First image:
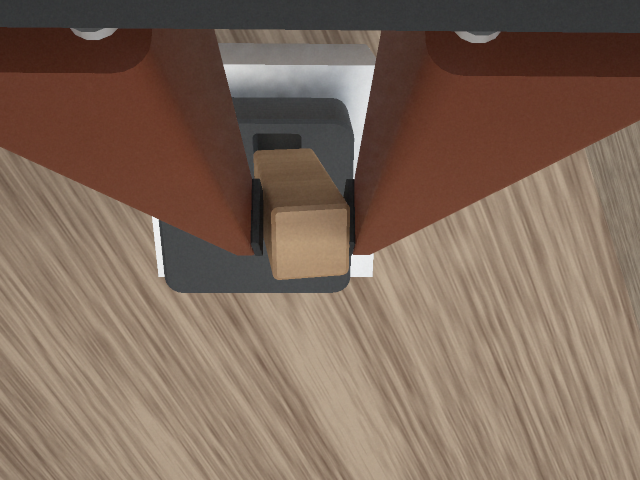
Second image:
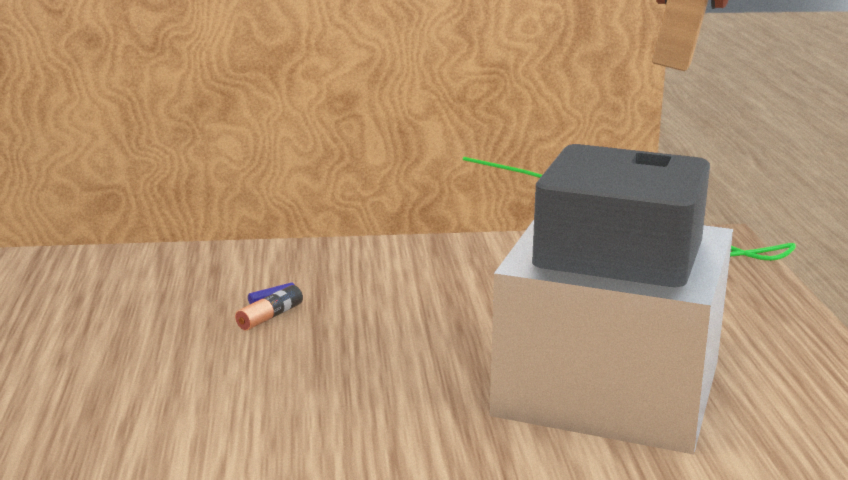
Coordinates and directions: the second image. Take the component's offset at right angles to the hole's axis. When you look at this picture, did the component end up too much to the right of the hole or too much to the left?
right

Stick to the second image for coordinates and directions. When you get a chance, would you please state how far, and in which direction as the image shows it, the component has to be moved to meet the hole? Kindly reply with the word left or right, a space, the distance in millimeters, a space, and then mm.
left 6 mm

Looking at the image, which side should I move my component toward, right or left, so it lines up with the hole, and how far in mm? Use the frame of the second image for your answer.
Left, 6 mm

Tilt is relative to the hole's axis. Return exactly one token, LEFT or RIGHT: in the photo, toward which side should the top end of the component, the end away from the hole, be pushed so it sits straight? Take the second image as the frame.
LEFT

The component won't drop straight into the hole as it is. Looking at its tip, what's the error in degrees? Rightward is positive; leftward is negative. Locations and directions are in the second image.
-9°

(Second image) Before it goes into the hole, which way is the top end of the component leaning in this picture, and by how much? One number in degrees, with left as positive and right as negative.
-9°

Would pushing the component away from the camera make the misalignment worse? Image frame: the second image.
Yes
